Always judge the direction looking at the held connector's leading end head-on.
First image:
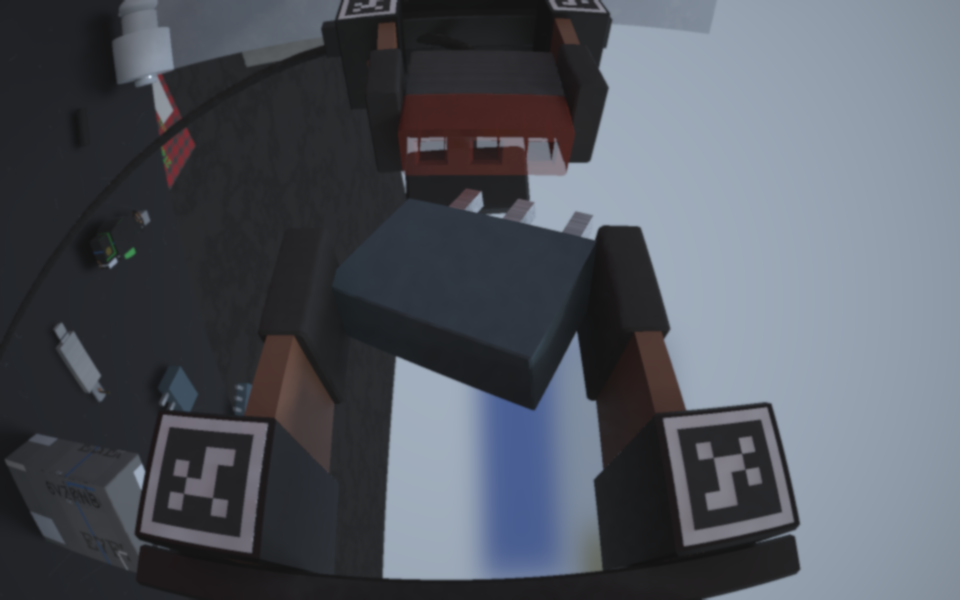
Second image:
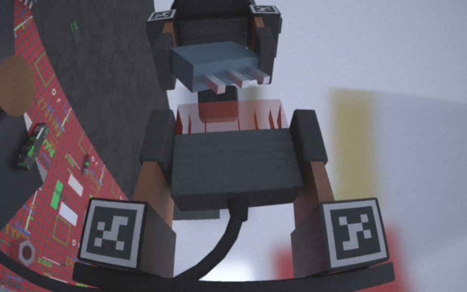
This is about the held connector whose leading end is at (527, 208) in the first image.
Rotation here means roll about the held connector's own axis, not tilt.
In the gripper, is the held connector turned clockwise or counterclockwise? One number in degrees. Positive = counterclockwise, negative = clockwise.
-9
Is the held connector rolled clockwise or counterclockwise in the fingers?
clockwise
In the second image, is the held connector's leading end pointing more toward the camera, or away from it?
toward
